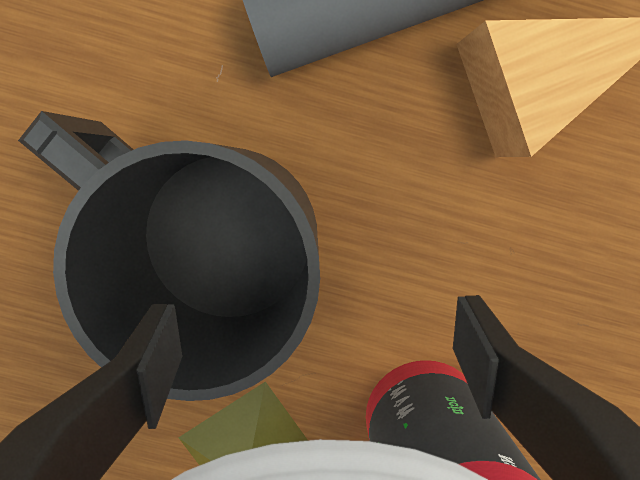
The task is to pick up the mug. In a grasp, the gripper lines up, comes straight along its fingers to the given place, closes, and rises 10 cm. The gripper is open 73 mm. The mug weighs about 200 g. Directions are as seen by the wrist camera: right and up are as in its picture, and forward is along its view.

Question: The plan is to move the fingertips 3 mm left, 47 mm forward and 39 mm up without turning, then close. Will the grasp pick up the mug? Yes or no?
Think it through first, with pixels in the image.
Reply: Open fingertips: [206, 198] and [412, 192]
Their height above the table: 47 mm
Way in: clear.
The fingers overlap it by 36 mm from their tips.
Width at the pads: 13 mm
Once gripped, the pads press on it about 10° from head-on.
Weight: about 200 g
Center of mass: [203, 239]
The pads can hold that.
Answer: Yes

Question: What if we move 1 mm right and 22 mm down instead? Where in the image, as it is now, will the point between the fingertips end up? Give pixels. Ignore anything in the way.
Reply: [321, 410]

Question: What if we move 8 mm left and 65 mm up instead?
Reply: [287, 82]
